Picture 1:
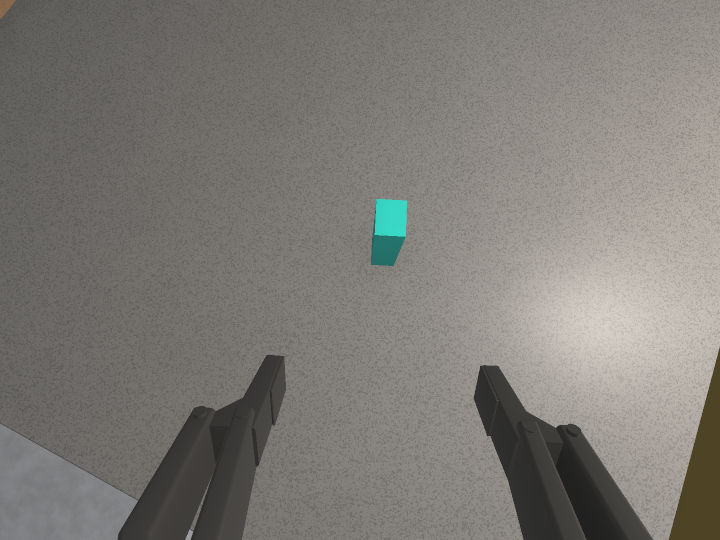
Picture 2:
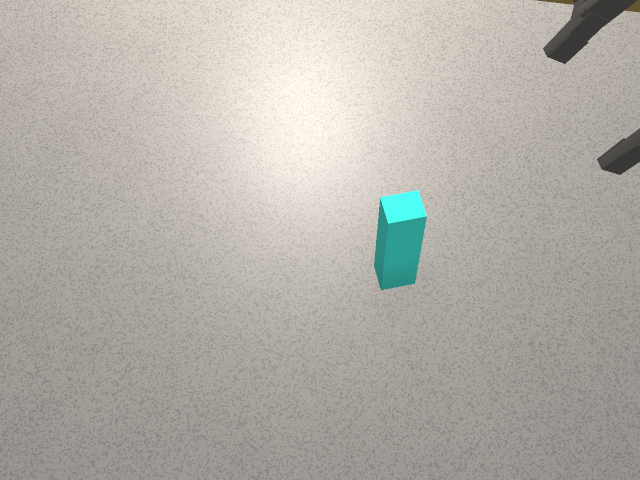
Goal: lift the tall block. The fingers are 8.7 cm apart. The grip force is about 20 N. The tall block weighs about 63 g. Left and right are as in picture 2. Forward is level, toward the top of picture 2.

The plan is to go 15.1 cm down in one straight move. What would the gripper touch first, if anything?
Nothing
